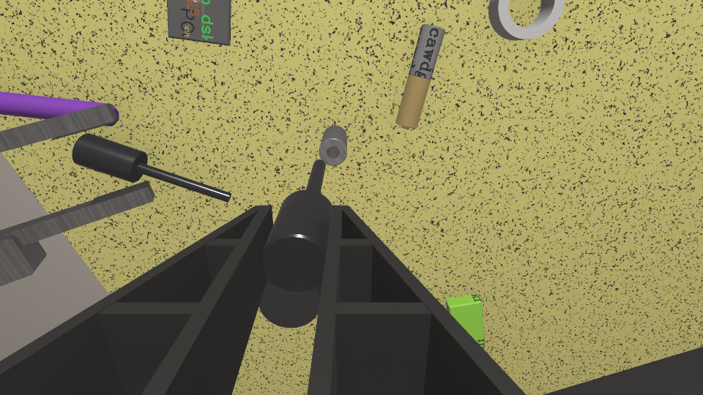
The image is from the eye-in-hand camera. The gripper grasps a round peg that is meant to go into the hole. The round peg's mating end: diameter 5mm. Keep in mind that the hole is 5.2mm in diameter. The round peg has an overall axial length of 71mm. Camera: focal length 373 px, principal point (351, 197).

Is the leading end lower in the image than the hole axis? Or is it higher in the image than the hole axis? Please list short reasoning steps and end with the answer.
Leading end at (319, 165), hole at (333, 152)
Gap along the axis ≈ 6.2 mm
Pushed straight in, it lands at (320, 161)
Its miss has a component of 8.9 px down in the image
Scale that way ≈ 2.35 px/mm
Offset = 8.9 / 2.35 = 3.8 mm
=> Lower
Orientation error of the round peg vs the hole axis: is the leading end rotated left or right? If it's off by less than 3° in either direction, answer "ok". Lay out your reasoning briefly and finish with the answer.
Leading end at (319, 165)
50 mm back along its center line: (305, 223)
If it were straight, that would be at (307, 214)
The difference has a component of 2.7 px left
At about 3.63 px/mm, that's 2.7 / 3.63 = 0.7 mm
Its back end leans asin(0.7 / 50) = 1° that way, so its leading end points right
=> ok
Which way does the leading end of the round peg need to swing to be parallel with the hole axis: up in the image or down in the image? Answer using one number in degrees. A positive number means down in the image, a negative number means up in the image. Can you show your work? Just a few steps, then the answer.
Leading end at (319, 165)
50 mm back along its center line: (305, 223)
If it were straight, that would be at (307, 214)
The difference has a component of 9.2 px down in the image
At about 3.32 px/mm, that's 9.2 / 3.32 = 2.8 mm
Its back end leans asin(2.8 / 50) = 3° that way, so its leading end points up in the image
=> 3
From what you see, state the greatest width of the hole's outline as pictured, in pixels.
13 px
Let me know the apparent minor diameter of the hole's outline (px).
12 px
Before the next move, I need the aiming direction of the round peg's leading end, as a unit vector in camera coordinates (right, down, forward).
[0.00, -0.40, 0.92]
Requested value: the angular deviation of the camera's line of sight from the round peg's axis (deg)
19°
